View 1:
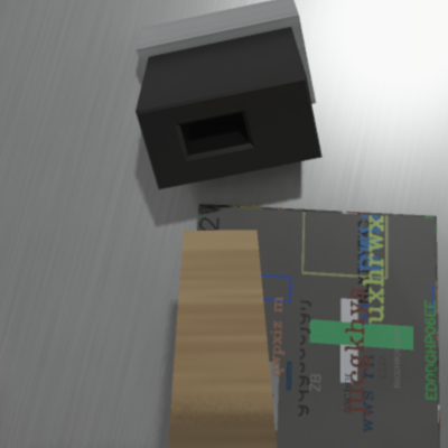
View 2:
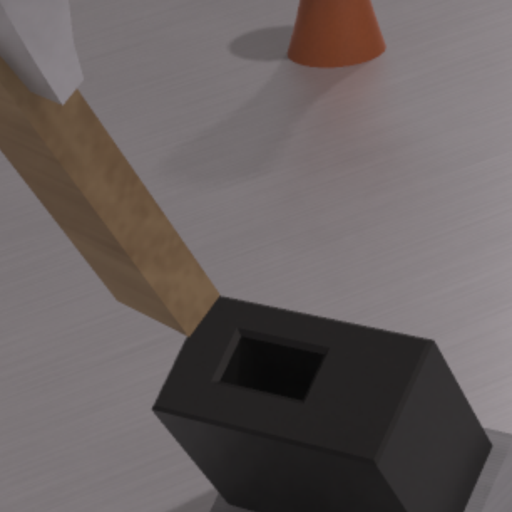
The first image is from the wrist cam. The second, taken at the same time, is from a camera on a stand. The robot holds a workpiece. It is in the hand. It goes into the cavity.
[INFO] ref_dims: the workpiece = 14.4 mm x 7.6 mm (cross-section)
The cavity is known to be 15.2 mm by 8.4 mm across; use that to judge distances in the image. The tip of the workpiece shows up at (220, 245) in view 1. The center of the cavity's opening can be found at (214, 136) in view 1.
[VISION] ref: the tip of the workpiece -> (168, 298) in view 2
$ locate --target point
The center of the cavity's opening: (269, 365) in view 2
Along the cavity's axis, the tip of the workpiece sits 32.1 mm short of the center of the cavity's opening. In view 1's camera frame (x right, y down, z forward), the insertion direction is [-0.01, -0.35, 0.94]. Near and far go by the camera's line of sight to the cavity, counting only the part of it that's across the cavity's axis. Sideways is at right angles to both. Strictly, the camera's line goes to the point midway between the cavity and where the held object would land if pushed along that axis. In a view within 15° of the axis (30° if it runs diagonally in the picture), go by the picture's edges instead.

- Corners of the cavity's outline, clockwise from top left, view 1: (179, 127), (242, 114), (249, 145), (187, 157)
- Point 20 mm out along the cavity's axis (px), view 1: (214, 181)
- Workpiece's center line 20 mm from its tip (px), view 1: (220, 317)
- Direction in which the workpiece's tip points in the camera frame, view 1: [-0.01, -0.35, 0.94]
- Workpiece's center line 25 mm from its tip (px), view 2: (97, 201)
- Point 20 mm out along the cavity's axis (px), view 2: (223, 299)
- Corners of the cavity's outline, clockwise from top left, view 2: (239, 333), (322, 351), (300, 398), (217, 378)
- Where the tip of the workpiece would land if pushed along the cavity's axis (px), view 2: (246, 405)
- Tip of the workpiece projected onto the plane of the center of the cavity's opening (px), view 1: (219, 163)
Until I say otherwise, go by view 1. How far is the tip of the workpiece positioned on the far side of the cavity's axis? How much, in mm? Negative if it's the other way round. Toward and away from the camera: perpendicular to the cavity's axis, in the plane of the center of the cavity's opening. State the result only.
7.4
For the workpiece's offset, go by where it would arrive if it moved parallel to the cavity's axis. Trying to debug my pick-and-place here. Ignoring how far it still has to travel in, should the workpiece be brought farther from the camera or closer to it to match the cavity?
Closer
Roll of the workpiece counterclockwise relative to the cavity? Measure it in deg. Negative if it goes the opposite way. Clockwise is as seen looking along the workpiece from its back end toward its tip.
-12.5
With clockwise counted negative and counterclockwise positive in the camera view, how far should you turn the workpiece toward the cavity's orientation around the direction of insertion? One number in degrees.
+12.5°
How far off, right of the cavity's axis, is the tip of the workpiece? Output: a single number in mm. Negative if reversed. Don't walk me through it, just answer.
1.0
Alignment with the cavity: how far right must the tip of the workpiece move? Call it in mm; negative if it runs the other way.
-1.0
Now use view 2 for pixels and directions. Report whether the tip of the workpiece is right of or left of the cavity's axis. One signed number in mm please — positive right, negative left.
-6.4
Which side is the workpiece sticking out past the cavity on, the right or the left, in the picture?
left
